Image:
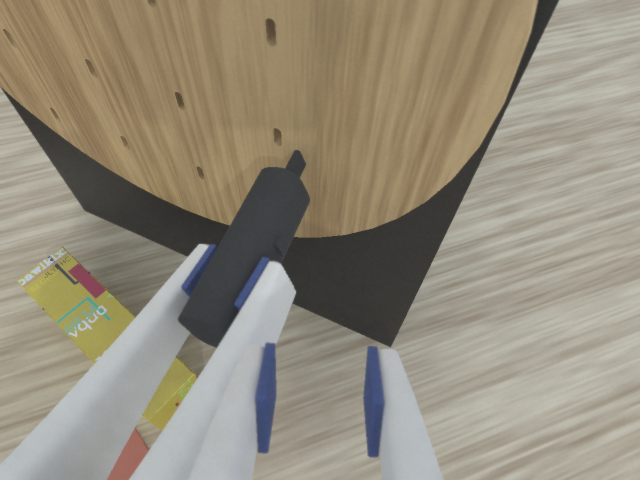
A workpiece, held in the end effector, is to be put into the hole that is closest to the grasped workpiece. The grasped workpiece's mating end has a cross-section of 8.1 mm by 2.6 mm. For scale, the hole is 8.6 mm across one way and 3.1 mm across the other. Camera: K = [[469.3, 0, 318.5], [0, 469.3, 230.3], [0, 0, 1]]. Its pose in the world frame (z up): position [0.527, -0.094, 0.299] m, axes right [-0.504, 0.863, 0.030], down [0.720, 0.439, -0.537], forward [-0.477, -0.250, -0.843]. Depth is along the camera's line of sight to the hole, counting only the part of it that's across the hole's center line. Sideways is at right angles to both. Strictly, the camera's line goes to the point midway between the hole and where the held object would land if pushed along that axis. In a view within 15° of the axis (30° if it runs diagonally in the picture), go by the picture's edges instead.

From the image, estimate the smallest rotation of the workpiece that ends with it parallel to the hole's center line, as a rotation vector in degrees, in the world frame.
[0, 0, -5]
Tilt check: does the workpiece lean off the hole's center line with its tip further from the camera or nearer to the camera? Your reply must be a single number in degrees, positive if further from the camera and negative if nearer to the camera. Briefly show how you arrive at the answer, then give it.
If it were straight, the workpiece would be seen about 54° from end-on
It's seen about 52° from end-on
Its tail end leans 54 - 52 = 2° nearer to the camera, so its tip points further from the camera
Answer: +2
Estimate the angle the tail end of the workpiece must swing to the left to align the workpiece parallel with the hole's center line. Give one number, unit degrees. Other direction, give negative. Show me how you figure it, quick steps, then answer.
Tip at (300, 157)
50 mm back along its center line: (240, 274)
If it were straight, that would be at (227, 270)
The difference has a component of 12.8 px to the right
At about 3.33 px/mm, that's 12.8 / 3.33 = 3.8 mm
Its tail end leans asin(3.8 / 50) = 4° that way, so its tip points to the left
Answer: +4
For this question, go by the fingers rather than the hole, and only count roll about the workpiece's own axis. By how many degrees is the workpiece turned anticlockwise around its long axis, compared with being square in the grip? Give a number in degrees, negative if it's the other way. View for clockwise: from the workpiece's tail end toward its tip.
+3
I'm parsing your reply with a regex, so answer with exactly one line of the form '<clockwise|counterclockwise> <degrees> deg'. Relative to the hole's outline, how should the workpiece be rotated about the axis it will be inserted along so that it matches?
clockwise 21 deg
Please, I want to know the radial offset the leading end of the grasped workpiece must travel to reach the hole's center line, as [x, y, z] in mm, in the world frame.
[0.9, -8.9, 5.9]
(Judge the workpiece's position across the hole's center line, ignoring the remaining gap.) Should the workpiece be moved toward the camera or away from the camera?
toward the camera
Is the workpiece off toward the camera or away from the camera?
away from the camera
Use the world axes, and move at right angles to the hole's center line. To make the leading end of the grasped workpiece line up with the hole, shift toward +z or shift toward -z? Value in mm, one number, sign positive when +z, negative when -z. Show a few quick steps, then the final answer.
Move to the right ≈ -10.6 mm, along [-0.09, 0.91, -0.40]
Move further from the camera ≈ -1.8 mm, along [0.04, -0.40, -0.92]
z: -10.6 × -0.4 + -1.8 × -0.92 = 5.9 mm
Answer: +5.9
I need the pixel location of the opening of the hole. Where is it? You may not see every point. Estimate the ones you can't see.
(277, 137)
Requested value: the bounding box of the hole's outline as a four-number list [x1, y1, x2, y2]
[273, 128, 281, 146]
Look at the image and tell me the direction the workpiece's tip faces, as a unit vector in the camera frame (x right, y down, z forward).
[0.34, -0.78, 0.52]
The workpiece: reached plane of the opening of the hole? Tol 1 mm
yes
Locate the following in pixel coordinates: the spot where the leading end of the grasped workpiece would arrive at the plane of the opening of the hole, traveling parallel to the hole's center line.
(300, 157)
